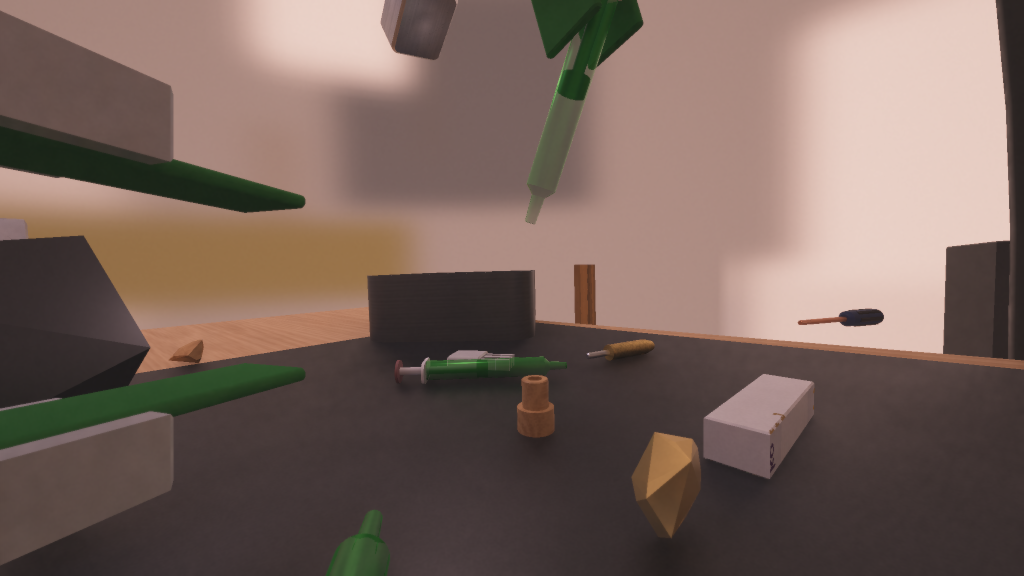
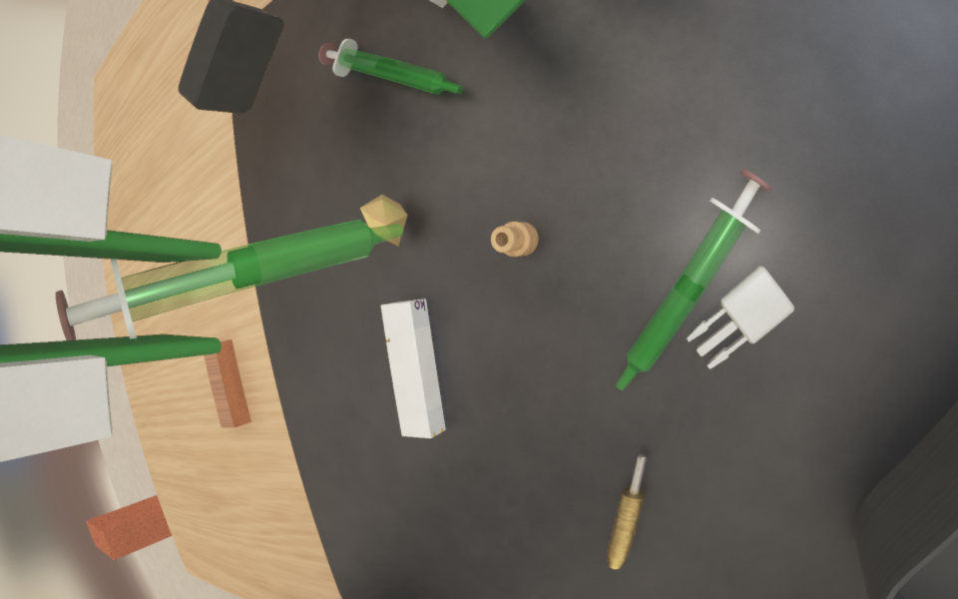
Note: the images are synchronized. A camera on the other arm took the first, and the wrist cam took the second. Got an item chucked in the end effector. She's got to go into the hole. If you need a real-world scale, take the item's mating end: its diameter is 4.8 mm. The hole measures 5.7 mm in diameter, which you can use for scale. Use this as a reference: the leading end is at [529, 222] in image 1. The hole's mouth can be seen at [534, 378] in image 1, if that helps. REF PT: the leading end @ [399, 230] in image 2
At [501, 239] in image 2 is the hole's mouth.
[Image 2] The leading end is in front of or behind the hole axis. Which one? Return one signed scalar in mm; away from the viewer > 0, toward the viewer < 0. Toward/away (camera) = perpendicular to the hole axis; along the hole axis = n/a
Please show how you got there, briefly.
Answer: Image 2: leading end at [399, 230], hole at [501, 239]
Image 1: leading end at [529, 222], hole at [534, 378]
Let g be the gap along the axis, d the offset away from image 2's camera, and s the offset downward in image 2
s ≈ -3.5 mm
In image 2 it looks 29.9 mm out along the axis: 0.45 g + 0.89 d + 0.02 s = 29.9
In image 1 it looks 54.9 mm out along the axis: 0.96 g - 0.23 d + 0.17 s = 54.9
Solving: g = 58.8 mm, d = 4.0 mm
Answer: +4.0

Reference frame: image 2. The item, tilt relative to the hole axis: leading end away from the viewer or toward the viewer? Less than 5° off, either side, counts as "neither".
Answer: Toward
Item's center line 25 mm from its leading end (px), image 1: [551, 153]
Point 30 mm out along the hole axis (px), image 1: [532, 300]
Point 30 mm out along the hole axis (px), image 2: [461, 240]
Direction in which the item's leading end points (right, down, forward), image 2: [0.74, -0.26, 0.62]
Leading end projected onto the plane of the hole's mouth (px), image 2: [493, 230]
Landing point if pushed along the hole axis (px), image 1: [533, 382]
